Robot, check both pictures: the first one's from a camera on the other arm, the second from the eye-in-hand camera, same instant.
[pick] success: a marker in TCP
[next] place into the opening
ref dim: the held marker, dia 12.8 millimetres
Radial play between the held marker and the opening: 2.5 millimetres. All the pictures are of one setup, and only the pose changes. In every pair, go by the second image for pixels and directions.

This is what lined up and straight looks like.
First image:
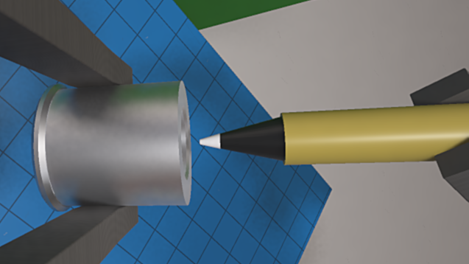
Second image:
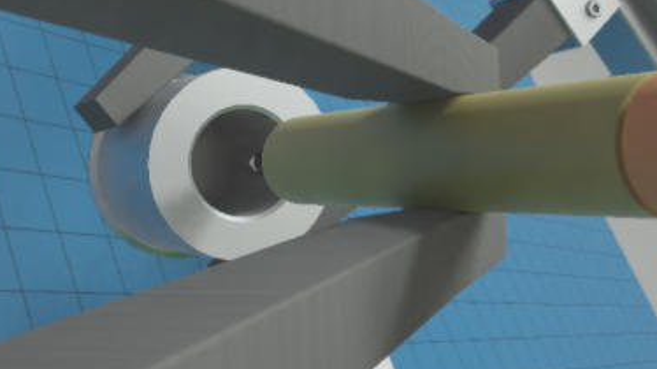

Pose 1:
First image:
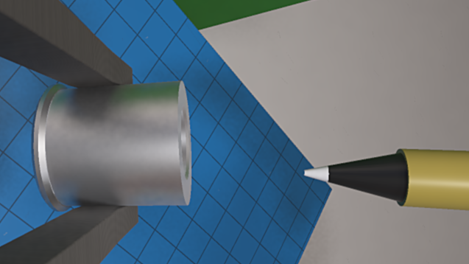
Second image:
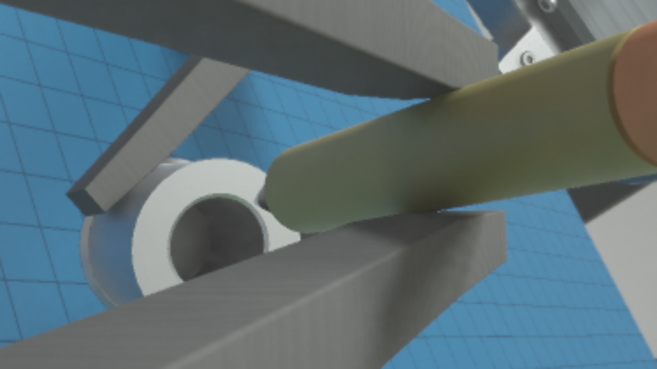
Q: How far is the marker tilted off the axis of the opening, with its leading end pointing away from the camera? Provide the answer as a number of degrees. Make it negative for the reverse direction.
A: 1
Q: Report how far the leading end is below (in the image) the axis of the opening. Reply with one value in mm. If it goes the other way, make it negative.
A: -8
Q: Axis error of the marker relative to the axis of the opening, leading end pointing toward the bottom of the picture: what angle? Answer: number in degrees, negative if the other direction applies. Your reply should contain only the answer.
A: 5
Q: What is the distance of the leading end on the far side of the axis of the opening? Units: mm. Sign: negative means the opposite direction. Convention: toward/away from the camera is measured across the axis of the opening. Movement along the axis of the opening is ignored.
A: -4
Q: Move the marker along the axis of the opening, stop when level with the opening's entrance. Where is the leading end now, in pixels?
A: (201, 202)

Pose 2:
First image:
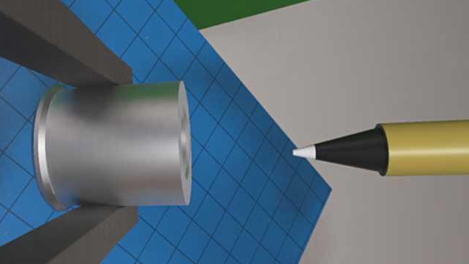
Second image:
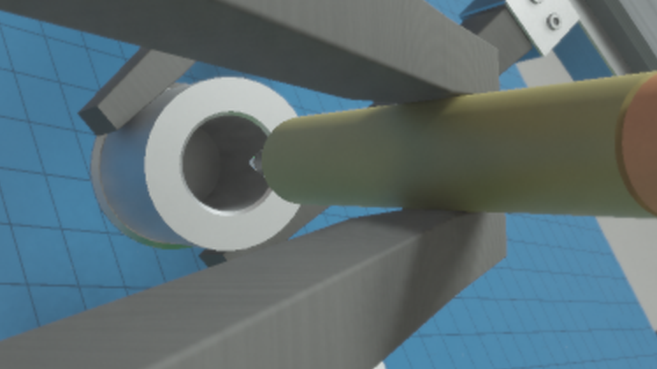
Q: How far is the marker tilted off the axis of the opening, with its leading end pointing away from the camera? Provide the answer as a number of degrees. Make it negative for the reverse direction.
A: 0
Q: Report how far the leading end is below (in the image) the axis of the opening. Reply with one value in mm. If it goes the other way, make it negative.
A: 0
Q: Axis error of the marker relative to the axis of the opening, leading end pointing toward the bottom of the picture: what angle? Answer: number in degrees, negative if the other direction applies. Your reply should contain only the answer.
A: 0
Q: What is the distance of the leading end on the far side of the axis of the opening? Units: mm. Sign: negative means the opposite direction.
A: -6
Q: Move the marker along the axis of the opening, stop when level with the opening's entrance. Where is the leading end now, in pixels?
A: (200, 164)

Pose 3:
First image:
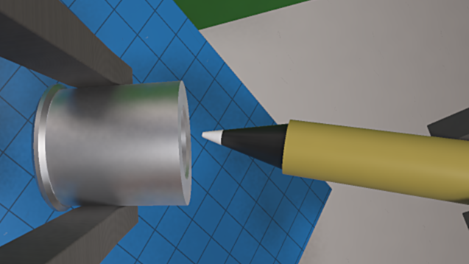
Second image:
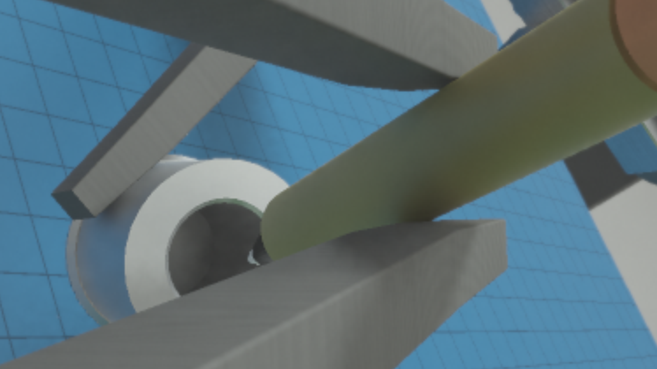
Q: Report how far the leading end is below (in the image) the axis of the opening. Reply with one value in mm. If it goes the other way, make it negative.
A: -1
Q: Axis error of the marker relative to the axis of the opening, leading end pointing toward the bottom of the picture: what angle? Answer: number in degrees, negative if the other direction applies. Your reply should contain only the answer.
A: 15
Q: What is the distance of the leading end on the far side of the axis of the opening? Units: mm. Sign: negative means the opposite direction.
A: 3
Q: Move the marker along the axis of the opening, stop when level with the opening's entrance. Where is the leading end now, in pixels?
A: (241, 257)

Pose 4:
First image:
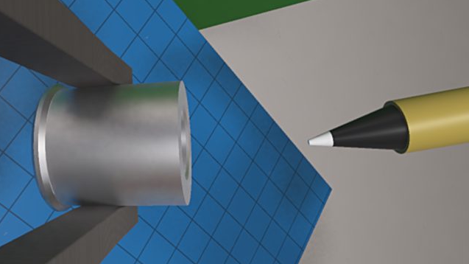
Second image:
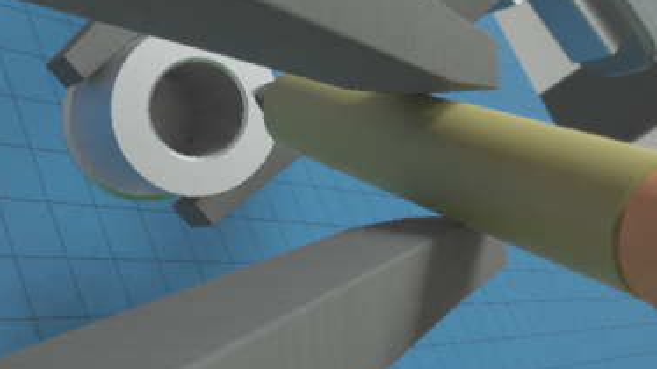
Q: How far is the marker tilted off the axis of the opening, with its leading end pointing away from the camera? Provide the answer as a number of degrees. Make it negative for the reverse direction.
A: 2
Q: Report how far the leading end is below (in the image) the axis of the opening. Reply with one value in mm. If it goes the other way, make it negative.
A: -1
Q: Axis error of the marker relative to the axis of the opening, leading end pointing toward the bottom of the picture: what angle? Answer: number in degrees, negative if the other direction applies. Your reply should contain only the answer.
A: -11
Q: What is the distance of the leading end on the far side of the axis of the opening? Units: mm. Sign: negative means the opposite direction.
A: 0
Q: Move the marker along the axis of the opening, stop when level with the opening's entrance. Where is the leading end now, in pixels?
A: (196, 103)

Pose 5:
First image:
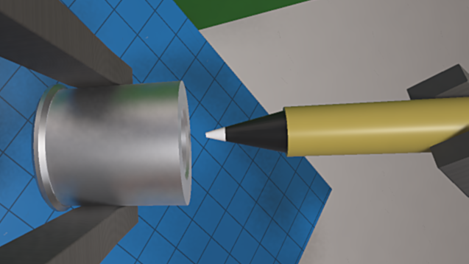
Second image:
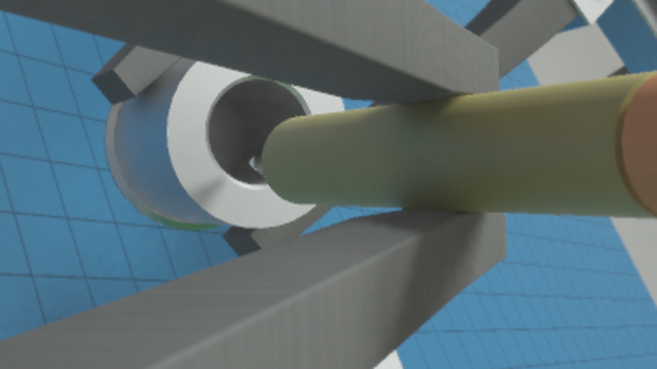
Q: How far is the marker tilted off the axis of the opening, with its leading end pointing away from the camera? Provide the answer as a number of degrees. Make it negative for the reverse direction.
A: 0
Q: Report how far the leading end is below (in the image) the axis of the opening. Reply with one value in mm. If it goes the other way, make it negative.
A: 5
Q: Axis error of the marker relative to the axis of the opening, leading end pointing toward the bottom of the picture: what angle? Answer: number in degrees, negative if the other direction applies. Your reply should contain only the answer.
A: 0
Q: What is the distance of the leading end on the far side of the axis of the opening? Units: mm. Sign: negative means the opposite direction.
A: -4
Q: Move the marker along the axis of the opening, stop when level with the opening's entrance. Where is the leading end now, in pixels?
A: (242, 162)
